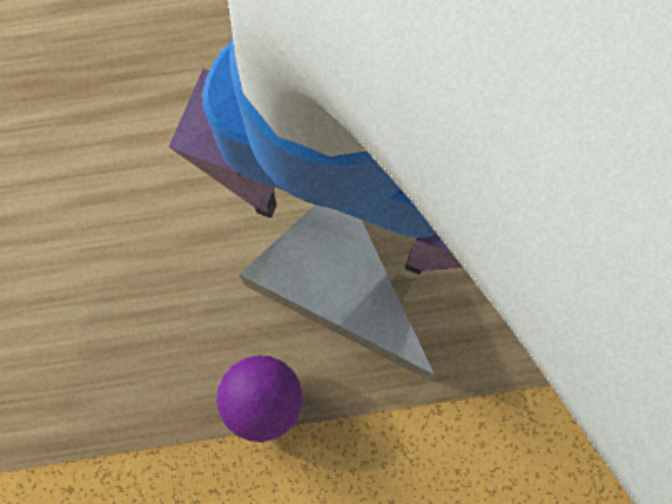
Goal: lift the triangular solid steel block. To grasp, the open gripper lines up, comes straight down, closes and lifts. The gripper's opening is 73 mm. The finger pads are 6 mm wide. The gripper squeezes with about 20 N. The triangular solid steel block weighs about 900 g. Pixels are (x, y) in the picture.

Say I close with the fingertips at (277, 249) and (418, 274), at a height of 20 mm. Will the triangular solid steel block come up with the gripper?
No.
